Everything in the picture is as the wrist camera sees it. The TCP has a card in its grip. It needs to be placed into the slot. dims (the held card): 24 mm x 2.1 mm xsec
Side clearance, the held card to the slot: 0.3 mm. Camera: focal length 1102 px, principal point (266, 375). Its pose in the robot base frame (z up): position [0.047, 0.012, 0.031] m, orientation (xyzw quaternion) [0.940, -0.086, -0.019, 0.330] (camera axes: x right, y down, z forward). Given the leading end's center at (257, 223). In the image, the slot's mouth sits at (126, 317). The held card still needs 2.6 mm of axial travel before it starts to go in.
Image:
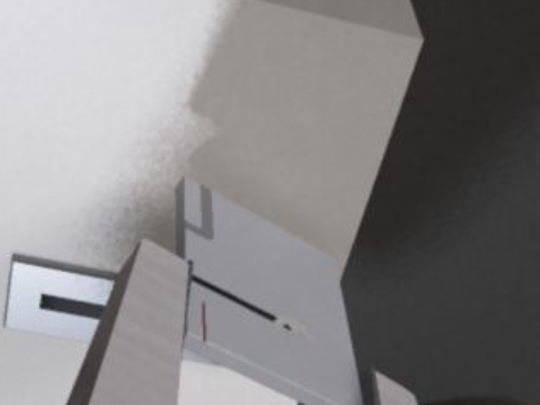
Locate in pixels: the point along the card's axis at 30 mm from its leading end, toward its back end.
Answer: (273, 371)
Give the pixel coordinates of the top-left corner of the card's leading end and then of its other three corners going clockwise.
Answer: (184, 174), (334, 257), (325, 268), (175, 186)
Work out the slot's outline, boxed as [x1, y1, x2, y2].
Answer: [39, 293, 212, 340]
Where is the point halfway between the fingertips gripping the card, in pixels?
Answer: (272, 329)
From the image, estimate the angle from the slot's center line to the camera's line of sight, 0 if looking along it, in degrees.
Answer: 36 deg
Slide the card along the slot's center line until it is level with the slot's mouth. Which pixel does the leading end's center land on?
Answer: (257, 213)
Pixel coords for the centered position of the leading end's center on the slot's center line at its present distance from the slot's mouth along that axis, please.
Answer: (125, 327)
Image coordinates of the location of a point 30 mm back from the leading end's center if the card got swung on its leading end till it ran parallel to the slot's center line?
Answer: (261, 362)
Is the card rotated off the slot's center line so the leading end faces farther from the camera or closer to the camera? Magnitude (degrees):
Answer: closer, 2 deg
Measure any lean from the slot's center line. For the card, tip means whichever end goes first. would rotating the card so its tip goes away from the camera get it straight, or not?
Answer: yes
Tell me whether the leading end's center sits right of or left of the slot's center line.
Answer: right
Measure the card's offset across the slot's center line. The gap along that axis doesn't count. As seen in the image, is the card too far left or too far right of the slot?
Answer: Too far right
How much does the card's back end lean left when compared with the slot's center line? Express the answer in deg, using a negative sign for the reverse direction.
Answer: -3
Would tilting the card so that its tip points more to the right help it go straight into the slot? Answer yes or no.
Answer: yes
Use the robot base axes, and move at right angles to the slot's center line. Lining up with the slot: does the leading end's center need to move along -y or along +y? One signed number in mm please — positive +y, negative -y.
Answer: -13
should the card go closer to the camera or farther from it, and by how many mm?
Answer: farther from the camera, 19 mm
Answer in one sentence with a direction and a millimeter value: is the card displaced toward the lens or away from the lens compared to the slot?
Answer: It is displaced 19 mm toward the lens.
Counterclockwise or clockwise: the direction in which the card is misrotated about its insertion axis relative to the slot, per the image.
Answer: clockwise
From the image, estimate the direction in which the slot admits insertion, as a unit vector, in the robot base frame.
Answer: [0.00, 0.00, -1.00]
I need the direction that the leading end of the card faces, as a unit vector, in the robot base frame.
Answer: [-0.04, 0.05, -1.00]
